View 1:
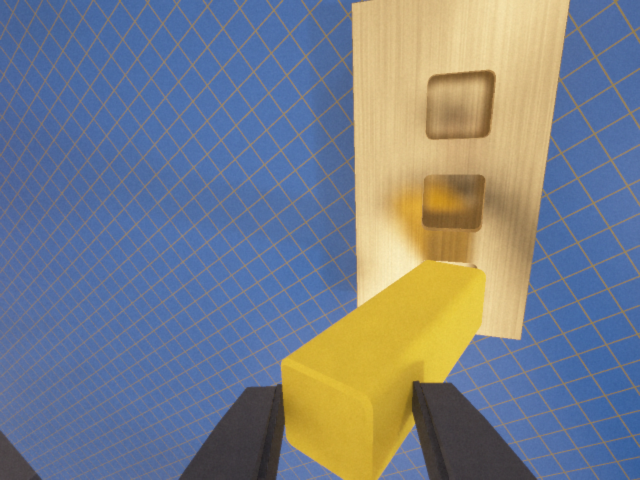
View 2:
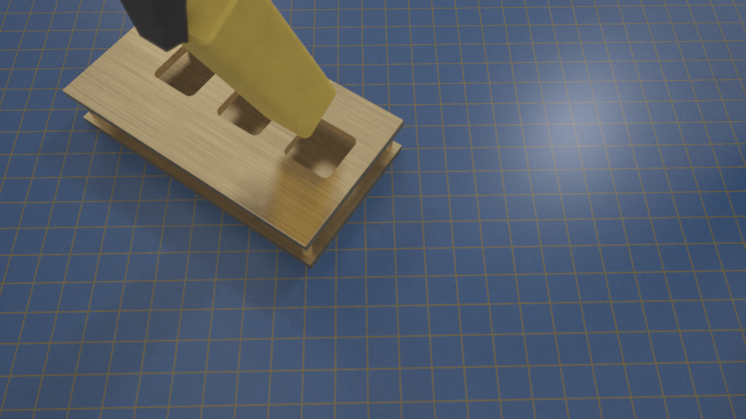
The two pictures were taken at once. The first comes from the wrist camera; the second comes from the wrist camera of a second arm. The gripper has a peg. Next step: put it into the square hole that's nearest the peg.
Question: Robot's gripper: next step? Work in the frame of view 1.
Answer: Swing the peg's tail end 19 degrees right and 4 degrees away from the camera, pivoting on its tip. Move the peg 2.1 mm left and 9.8 mm away from the camera. Then push it straight in.

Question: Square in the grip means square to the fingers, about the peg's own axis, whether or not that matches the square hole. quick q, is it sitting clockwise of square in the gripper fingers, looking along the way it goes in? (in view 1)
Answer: yes

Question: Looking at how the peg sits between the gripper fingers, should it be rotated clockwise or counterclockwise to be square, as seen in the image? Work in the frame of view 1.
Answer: Counterclockwise

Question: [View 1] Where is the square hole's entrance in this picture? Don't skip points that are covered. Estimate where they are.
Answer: (446, 286)

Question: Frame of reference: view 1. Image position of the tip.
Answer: (451, 292)

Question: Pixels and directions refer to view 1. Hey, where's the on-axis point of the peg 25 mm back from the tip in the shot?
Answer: (430, 314)

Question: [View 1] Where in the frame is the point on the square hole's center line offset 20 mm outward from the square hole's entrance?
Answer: (446, 304)

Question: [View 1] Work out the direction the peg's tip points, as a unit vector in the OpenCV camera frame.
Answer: [0.62, -0.23, 0.75]

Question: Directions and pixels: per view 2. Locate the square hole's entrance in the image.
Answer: (320, 146)

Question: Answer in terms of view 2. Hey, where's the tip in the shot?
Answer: (300, 103)

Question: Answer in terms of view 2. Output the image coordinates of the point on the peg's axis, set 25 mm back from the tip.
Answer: (280, 81)

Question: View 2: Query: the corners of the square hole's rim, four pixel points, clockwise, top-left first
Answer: (314, 114), (359, 140), (326, 180), (281, 152)

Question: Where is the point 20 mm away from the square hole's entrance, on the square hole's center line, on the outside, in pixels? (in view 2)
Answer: (317, 123)

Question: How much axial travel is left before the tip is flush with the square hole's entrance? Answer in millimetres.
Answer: 26.9 mm

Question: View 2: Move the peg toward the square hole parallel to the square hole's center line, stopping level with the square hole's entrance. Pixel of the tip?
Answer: (306, 135)

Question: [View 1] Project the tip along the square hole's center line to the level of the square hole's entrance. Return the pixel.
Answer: (450, 269)

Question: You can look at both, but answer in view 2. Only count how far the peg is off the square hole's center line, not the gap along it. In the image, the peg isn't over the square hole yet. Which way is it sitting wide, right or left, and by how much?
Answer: Left, 6.1 mm

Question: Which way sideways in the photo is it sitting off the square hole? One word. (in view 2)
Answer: left
